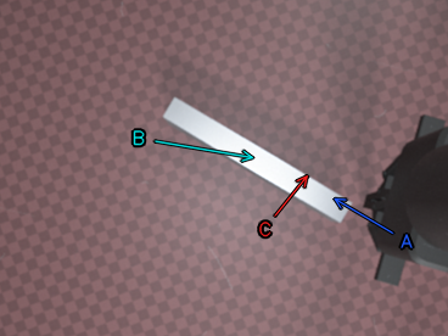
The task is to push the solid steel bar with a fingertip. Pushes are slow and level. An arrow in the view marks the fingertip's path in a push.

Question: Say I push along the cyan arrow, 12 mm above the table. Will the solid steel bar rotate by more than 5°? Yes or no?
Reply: Yes
